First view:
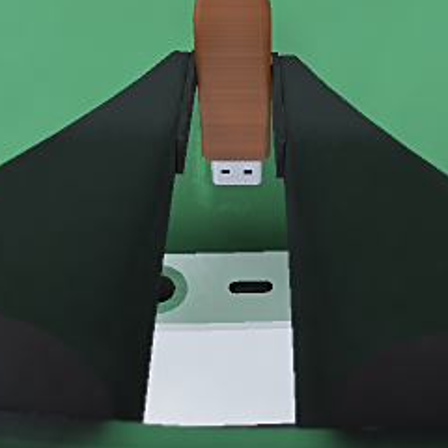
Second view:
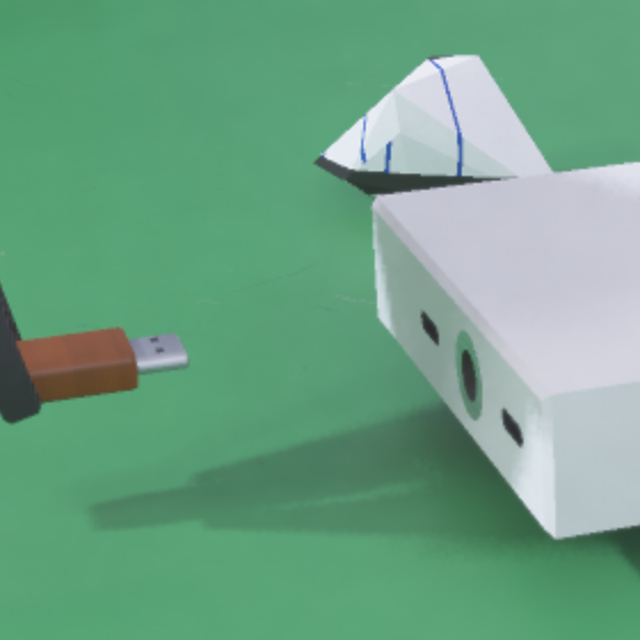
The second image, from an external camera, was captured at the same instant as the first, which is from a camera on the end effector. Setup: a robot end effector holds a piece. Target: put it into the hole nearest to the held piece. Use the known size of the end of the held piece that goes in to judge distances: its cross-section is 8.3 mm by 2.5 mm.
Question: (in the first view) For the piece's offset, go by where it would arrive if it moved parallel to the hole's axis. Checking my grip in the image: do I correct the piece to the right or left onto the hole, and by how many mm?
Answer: Right, 2.0 mm

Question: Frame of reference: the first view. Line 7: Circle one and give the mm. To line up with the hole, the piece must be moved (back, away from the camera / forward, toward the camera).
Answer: Back, away from the camera, 2.7 mm

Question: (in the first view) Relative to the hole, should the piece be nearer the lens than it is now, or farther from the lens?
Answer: Farther

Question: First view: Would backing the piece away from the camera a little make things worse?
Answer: No
